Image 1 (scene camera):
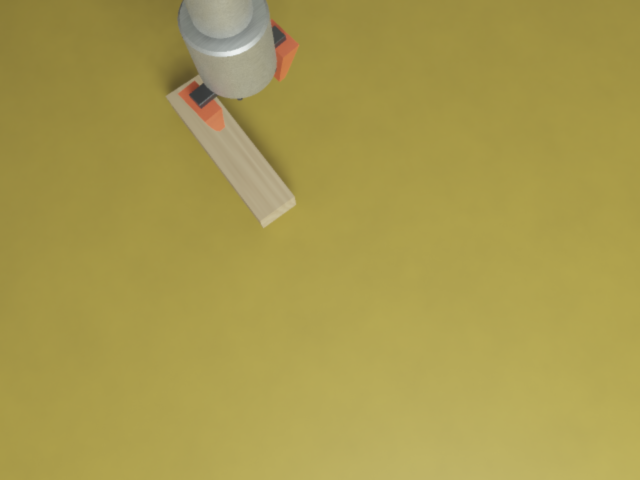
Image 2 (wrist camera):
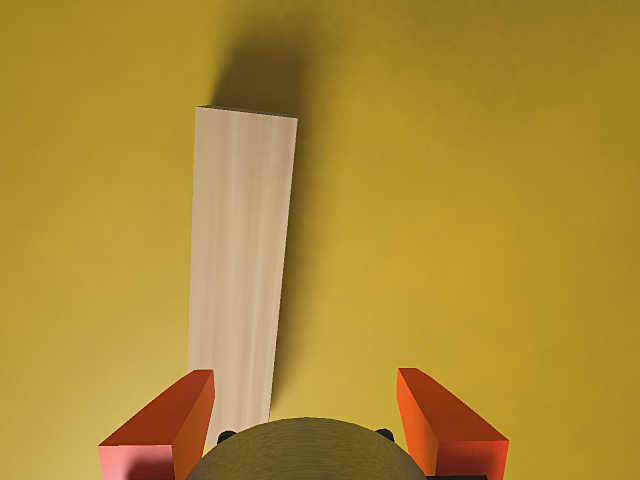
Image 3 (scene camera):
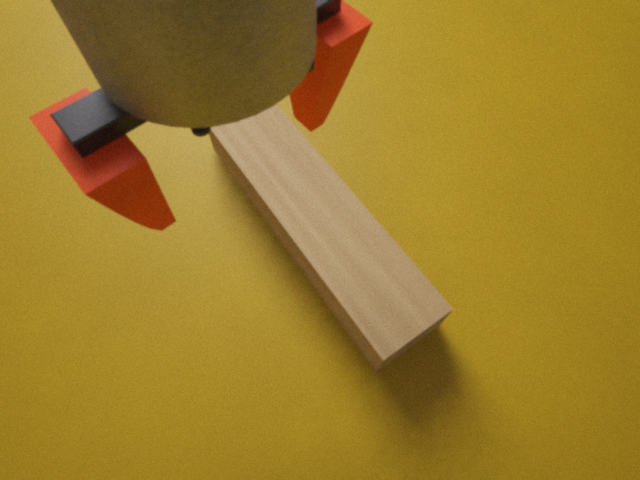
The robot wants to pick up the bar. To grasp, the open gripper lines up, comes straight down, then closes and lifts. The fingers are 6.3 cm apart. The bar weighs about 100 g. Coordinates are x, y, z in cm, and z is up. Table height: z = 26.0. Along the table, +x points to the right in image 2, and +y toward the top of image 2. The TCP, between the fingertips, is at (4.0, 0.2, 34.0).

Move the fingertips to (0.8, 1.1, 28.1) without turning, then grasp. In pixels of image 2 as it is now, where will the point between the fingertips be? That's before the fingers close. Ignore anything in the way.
(236, 289)

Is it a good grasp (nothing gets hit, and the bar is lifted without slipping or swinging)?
Yes.

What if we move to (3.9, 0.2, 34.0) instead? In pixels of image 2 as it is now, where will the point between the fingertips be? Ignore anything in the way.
(304, 382)

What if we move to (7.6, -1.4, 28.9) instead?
(384, 343)

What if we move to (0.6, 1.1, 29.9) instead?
(226, 307)

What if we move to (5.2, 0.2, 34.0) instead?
(343, 381)

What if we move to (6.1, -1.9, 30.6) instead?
(356, 375)

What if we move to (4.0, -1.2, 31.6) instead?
(306, 376)

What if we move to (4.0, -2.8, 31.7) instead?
(306, 410)

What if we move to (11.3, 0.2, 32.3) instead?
(496, 352)
